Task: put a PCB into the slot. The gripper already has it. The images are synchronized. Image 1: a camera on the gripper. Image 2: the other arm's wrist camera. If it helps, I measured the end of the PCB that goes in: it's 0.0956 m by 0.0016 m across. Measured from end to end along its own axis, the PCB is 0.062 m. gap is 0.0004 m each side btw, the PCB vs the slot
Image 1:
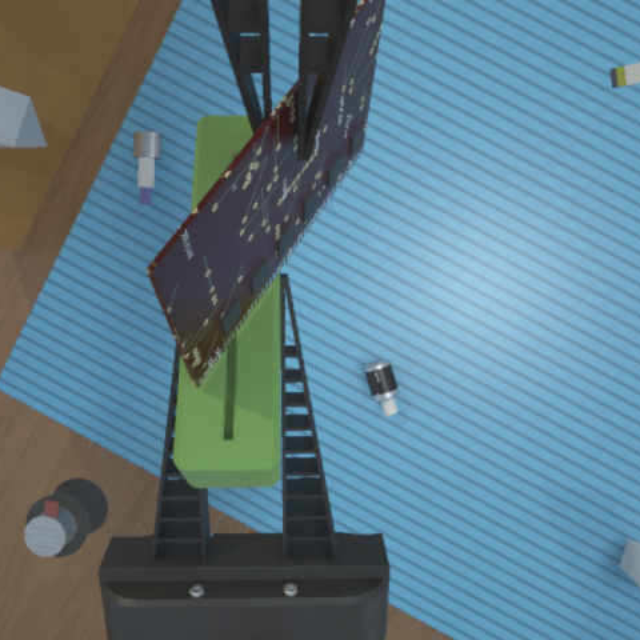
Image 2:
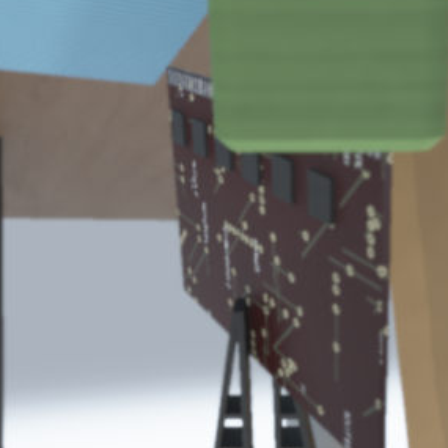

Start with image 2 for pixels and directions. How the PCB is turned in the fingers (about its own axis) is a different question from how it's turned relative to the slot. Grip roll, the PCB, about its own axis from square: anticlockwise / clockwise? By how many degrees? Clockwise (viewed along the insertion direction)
clockwise, 31°
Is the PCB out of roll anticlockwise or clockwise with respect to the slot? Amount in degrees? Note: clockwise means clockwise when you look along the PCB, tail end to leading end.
clockwise, 31°
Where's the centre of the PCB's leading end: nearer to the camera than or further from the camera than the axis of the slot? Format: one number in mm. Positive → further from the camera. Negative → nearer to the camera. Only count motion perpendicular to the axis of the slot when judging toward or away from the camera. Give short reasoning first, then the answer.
Image 2: leading end at [249, 91], slot at [327, 84]
Image 1: leading end at [286, 258], slot at [233, 281]
Let g be the gap along the axis, d the offset away from image 2's camera, and s the offset to the right in image 2
s ≈ -15.3 mm
In image 2 it looks 1.2 mm out along the axis: 0.99 g - 0.15 d - 0.01 s = 1.2
In image 1 it looks 4.4 mm out along the axis: 0.5 g + 0.84 d + 0.19 s = 4.4
Solving: g = 2.2 mm, d = 7.4 mm
Answer: 7.4
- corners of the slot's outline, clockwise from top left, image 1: [234, 158], [241, 158], [233, 432], [223, 433]
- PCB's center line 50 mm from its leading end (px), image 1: [284, 141]
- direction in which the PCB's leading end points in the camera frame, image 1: [-0.01, 0.42, 0.91]
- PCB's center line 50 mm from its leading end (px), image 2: [259, 316]
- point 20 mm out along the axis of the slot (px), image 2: [328, 185]
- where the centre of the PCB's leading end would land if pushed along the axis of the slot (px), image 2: [249, 80]
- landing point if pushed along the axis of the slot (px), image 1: [286, 262]
